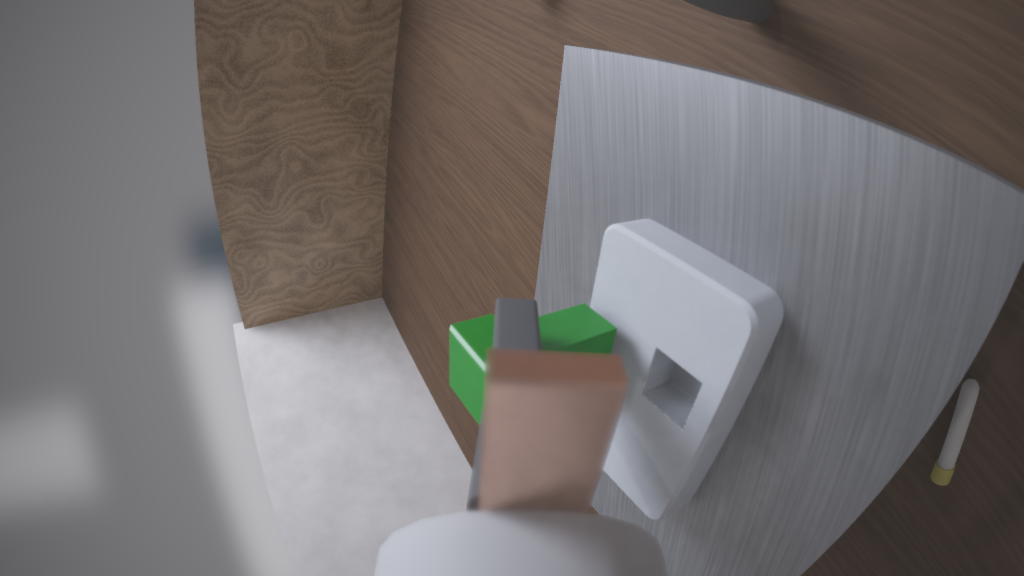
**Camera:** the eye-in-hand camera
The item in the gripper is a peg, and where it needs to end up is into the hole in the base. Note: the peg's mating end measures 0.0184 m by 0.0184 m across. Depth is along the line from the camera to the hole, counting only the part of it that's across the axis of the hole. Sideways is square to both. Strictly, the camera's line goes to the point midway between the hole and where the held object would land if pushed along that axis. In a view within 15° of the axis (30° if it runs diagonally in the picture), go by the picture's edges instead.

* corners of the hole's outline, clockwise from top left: x=656, y=348, x=701, y=384, x=682, y=429, x=641, y=393
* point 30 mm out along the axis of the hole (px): x=604, y=422
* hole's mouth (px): x=669, y=389
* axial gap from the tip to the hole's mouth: 3.5 mm
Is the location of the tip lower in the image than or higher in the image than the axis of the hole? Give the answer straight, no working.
higher
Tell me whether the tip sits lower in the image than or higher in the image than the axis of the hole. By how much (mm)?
higher, 27.9 mm
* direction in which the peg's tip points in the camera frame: [0.85, -0.21, 0.49]
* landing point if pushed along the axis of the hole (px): x=605, y=332
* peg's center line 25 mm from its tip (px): x=543, y=353
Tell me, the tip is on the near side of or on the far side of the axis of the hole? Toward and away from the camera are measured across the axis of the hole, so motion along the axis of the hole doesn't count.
far side
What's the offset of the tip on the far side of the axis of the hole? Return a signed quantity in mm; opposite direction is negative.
21.0
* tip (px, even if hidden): x=598, y=335
